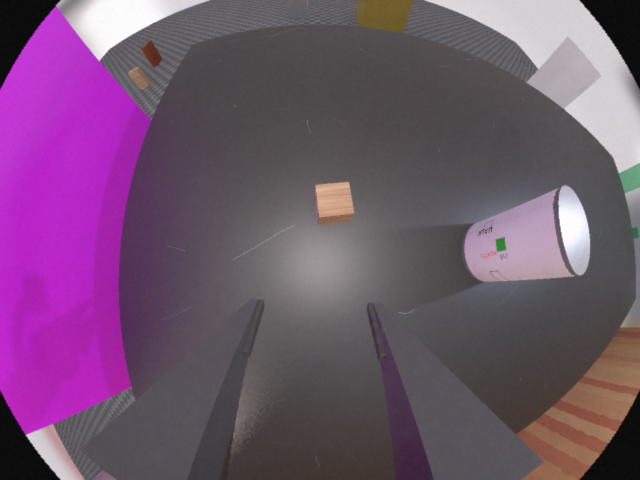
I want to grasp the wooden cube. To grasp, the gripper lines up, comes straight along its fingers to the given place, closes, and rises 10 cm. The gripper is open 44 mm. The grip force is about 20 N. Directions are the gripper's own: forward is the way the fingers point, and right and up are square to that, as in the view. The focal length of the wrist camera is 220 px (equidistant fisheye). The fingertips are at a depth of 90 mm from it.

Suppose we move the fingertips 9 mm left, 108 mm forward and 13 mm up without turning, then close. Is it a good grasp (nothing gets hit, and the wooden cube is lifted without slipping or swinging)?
No.

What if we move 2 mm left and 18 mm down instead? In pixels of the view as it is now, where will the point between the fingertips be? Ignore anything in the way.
(311, 332)

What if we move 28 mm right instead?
(380, 305)

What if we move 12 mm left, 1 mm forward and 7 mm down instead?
(288, 314)

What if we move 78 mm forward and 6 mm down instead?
(317, 239)
